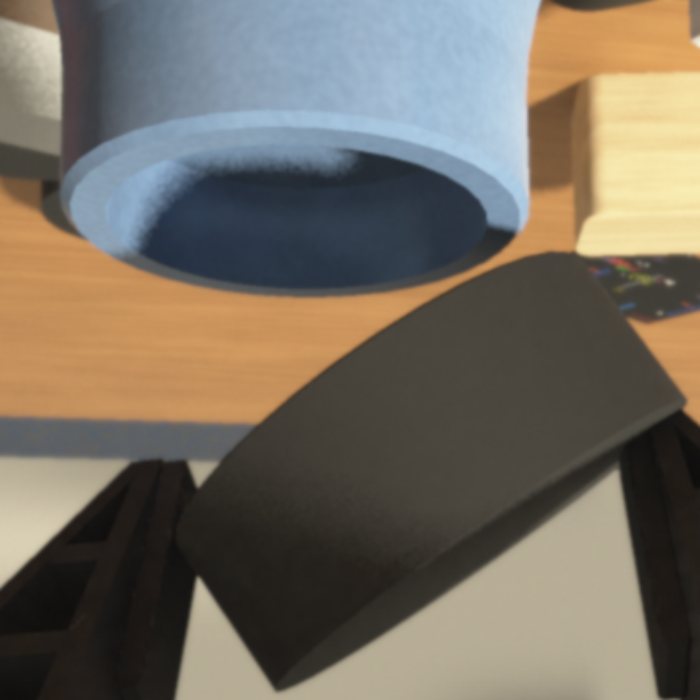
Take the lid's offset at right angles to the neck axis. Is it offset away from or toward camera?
Away
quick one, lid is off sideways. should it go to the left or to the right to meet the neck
to the left
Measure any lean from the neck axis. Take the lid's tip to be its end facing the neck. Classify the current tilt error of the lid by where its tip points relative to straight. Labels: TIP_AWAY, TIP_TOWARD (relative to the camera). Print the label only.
TIP_AWAY
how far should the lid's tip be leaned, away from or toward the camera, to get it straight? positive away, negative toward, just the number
-4.9°
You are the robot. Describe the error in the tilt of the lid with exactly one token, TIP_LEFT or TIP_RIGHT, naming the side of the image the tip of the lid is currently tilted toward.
TIP_LEFT
